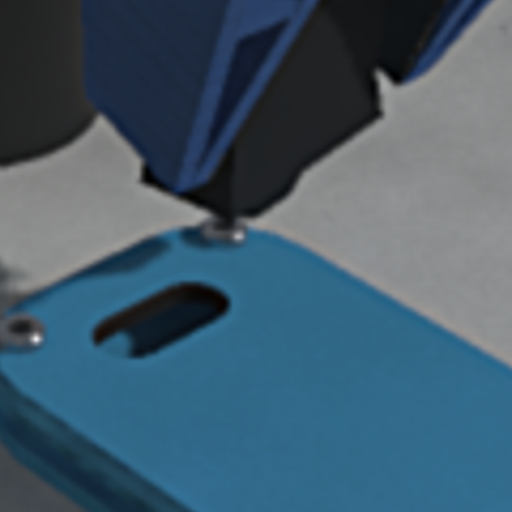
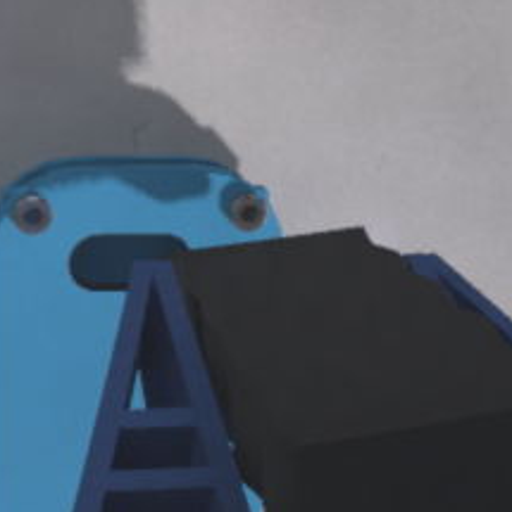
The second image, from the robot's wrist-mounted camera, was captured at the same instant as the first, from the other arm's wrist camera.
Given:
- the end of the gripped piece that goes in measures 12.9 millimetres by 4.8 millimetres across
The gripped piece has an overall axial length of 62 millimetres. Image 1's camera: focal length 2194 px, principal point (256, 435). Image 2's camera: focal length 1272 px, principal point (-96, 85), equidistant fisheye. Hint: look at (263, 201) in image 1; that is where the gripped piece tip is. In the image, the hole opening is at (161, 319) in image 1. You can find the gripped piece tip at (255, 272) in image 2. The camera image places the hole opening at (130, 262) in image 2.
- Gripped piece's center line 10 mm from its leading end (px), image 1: (264, 112)
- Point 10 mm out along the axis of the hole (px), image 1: (164, 231)
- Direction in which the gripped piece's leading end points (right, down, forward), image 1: [0.00, 0.78, 0.63]
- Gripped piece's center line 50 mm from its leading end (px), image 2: (389, 426)
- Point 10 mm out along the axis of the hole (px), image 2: (145, 286)
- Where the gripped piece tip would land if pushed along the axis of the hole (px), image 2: (240, 255)
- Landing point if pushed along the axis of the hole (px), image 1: (260, 263)
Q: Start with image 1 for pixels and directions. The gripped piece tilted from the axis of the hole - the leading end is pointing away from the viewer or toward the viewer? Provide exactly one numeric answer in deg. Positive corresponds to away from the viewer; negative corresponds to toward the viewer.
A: 1
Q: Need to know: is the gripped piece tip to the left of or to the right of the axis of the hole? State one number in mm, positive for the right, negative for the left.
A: 9.3
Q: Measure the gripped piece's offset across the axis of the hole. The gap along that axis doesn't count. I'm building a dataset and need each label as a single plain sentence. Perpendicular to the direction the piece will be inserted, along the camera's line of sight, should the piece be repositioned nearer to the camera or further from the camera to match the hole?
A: It should be repositioned nearer to the camera.
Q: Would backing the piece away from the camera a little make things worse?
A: Yes
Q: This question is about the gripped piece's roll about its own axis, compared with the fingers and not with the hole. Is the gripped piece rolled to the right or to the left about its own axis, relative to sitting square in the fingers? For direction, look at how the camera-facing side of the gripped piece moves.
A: Right
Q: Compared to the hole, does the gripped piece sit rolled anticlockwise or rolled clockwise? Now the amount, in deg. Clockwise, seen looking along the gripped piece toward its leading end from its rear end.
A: Anticlockwise, 7 degrees
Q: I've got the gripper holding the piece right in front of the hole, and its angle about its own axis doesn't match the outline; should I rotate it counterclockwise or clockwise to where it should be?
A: Rotate it 7° clockwise.
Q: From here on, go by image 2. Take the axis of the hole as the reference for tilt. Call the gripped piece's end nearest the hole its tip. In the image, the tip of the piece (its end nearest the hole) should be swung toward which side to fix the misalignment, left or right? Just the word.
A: left
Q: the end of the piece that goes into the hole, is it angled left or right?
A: right
